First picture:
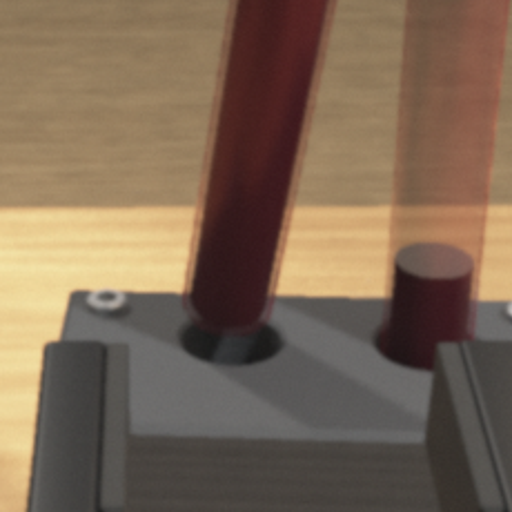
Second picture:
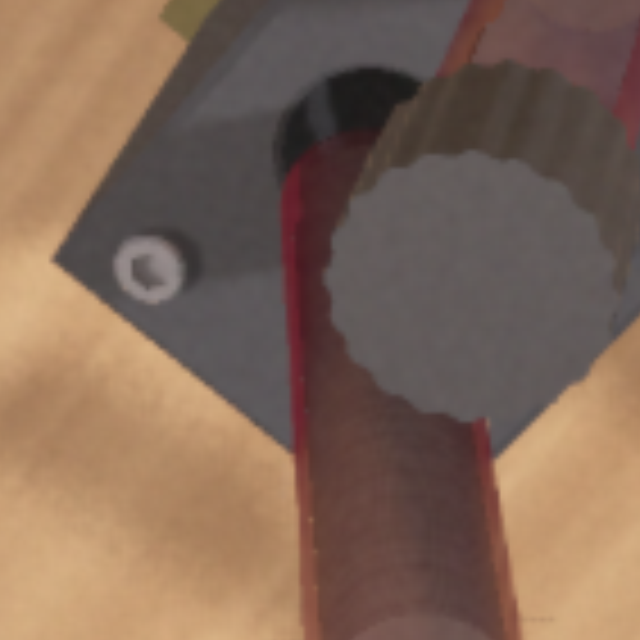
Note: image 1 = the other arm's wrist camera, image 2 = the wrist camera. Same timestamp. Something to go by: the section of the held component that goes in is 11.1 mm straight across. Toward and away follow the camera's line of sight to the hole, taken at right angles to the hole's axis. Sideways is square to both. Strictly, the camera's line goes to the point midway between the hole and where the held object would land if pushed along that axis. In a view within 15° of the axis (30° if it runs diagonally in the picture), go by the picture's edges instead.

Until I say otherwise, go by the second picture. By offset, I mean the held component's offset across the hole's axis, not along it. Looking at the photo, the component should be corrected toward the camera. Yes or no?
Yes

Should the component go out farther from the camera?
No

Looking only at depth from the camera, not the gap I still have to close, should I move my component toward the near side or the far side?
Toward the near side.

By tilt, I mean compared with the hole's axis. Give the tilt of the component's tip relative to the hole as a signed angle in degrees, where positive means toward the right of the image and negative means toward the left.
-12.3°

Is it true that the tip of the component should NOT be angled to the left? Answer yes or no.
yes

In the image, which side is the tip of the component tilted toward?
Left
